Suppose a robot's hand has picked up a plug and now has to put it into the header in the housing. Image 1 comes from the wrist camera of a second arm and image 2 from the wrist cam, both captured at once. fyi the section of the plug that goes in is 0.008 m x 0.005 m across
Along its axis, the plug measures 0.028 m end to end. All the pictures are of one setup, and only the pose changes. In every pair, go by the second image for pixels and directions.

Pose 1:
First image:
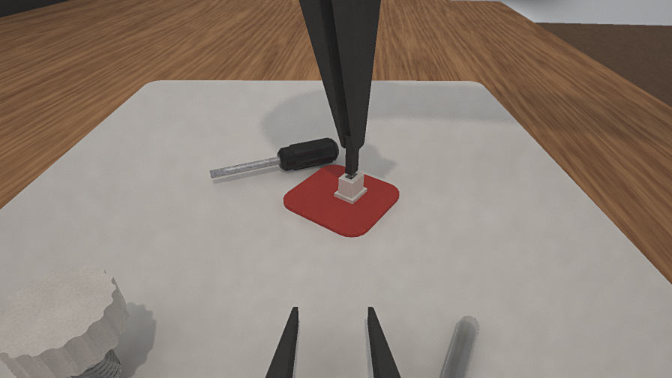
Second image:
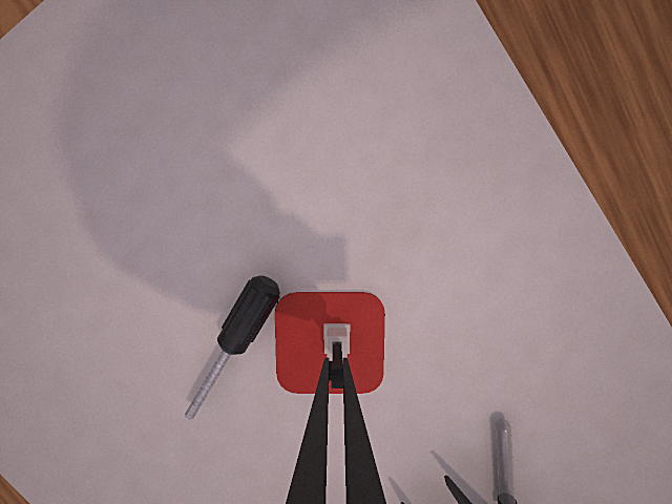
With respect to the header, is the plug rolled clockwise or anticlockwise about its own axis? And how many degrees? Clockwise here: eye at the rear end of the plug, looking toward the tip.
0 deg
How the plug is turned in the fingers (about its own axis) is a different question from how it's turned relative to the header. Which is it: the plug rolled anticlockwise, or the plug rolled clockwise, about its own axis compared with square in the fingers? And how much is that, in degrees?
0 deg
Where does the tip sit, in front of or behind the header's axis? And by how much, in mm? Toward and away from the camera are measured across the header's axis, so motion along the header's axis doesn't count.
0.0 mm
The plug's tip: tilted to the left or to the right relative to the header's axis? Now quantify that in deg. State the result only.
0 deg
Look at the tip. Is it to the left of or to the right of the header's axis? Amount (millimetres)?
0.0 mm
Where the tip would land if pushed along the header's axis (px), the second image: [337, 348]
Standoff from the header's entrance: 2.8 mm

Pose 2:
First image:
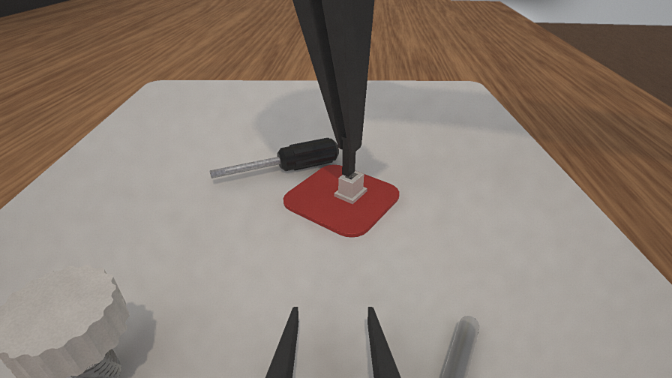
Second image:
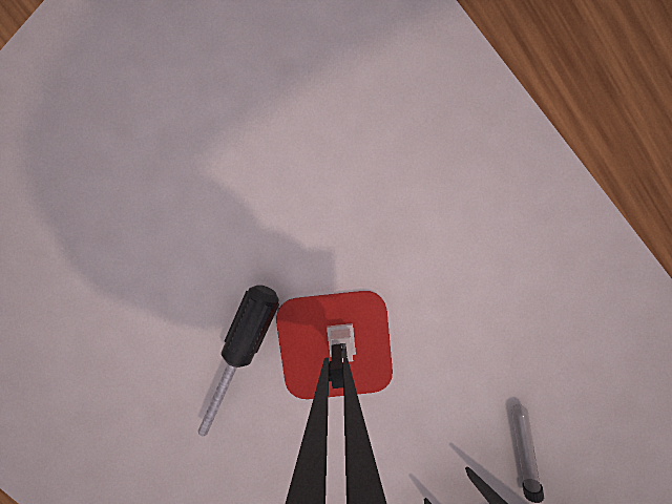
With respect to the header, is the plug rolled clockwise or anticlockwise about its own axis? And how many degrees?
0 deg
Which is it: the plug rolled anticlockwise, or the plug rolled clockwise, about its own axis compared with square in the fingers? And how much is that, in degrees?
Anticlockwise, 6 deg
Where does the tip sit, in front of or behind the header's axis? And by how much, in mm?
In front, 0.2 mm
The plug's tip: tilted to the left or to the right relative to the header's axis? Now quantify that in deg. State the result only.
0 deg
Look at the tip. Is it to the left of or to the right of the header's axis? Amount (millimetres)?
Left, 2.6 mm
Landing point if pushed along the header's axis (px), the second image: [336, 350]
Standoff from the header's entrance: 0.6 mm

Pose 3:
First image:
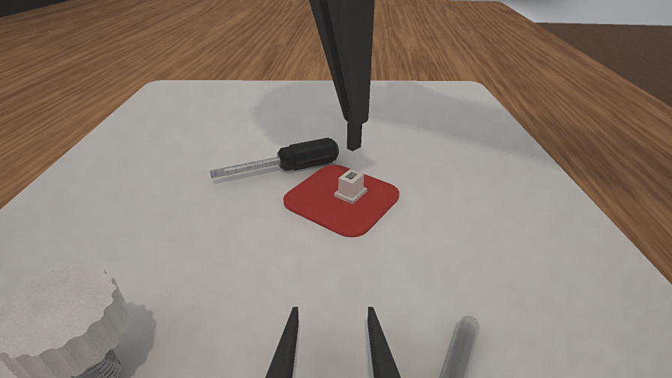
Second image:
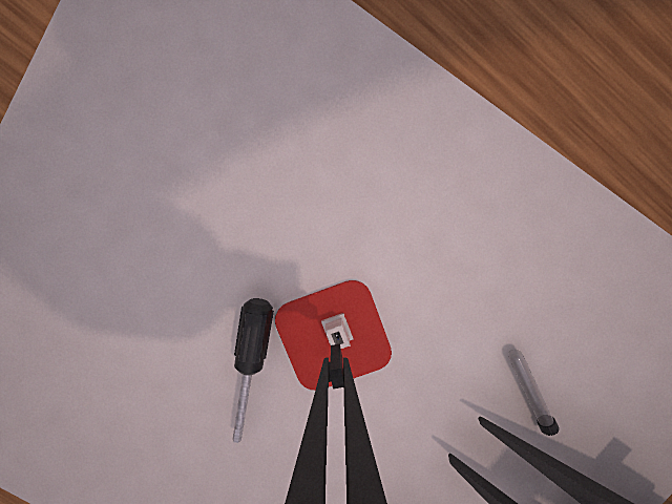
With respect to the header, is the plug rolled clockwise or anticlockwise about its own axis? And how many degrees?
Clockwise, 10 deg
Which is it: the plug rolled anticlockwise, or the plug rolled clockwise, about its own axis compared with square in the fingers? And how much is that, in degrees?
Anticlockwise, 10 deg
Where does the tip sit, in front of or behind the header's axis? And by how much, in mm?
In front, 1.5 mm
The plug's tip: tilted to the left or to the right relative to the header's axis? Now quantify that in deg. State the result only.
0 deg
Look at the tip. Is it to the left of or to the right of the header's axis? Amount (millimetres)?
Left, 0.5 mm
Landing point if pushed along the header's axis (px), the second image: [336, 336]
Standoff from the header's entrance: 19.9 mm

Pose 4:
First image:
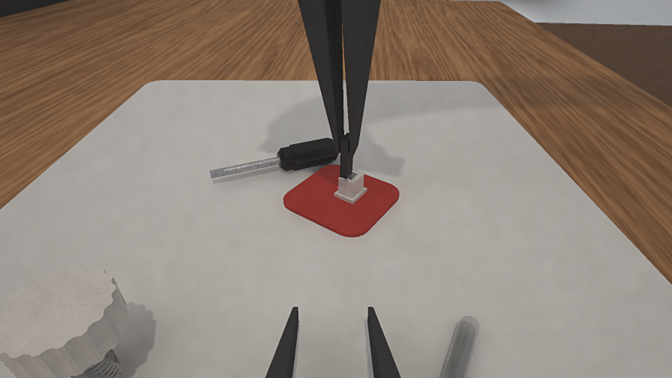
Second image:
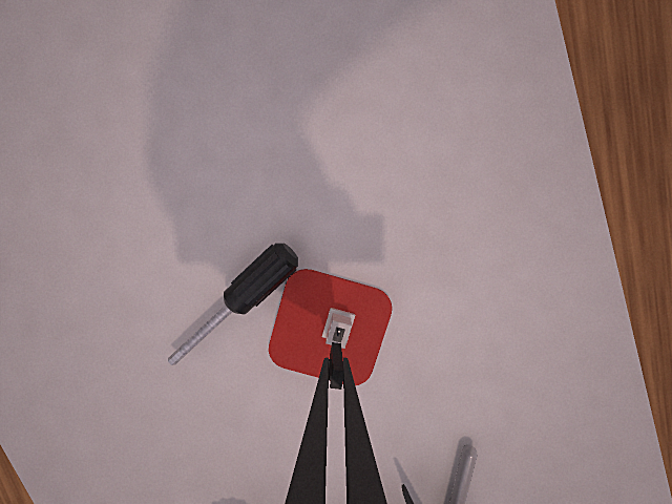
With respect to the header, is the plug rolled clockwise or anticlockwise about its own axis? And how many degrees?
Anticlockwise, 7 deg
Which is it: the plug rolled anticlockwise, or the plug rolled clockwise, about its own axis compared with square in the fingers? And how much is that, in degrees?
Clockwise, 10 deg
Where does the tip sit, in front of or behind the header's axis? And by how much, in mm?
Behind, 6.6 mm
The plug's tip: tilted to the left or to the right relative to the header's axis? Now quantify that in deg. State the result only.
Left, 2 deg
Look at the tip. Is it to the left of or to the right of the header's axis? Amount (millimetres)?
Left, 1.9 mm
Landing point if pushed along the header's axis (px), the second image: [335, 346]
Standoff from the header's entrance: 4.0 mm

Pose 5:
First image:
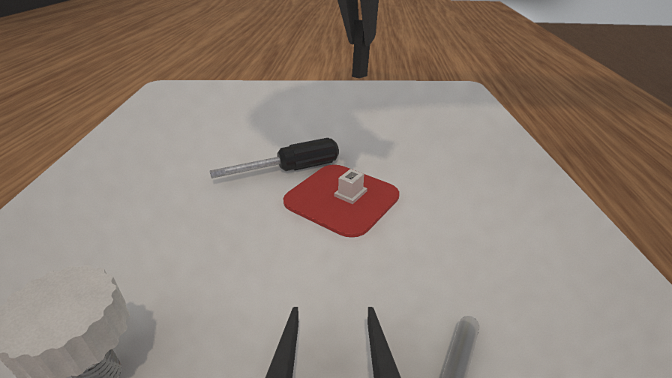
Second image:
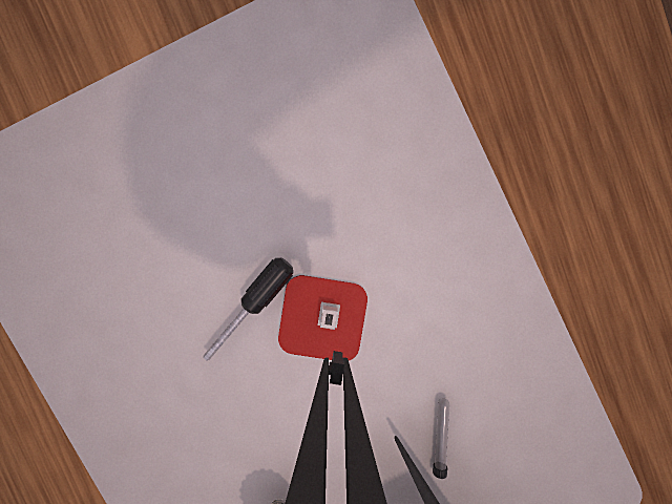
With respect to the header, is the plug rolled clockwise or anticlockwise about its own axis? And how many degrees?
0 deg
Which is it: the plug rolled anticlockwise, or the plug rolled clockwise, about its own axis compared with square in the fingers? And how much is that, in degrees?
Clockwise, 9 deg
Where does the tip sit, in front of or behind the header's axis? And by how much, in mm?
Behind, 3.8 mm
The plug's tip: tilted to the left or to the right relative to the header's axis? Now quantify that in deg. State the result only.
Right, 1 deg
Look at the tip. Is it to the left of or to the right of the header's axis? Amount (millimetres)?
Right, 4.1 mm
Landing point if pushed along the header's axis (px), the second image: [334, 324]
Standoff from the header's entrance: 67.9 mm

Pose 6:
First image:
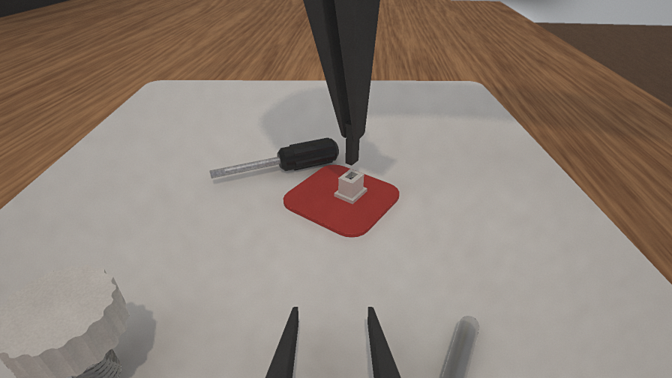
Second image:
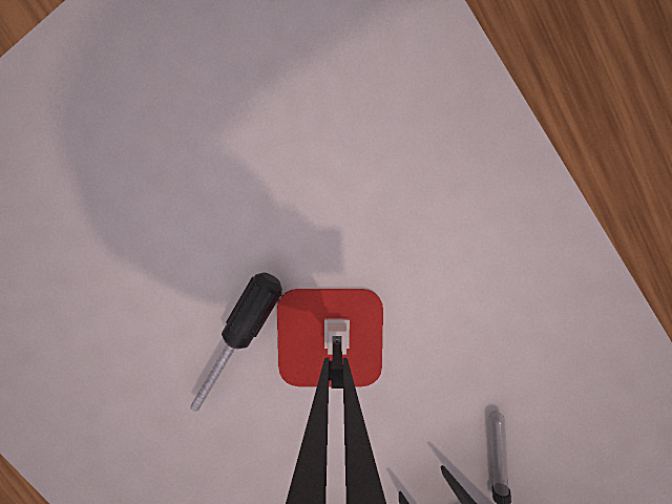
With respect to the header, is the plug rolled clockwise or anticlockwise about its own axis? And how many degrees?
0 deg
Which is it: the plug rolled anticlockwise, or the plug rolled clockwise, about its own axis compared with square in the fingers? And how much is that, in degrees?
0 deg
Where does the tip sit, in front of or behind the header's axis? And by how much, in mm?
0.0 mm
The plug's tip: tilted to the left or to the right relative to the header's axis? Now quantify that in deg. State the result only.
0 deg
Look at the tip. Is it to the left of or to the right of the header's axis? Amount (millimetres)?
0.0 mm
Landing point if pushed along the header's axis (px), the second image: [337, 343]
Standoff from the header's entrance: 10.3 mm
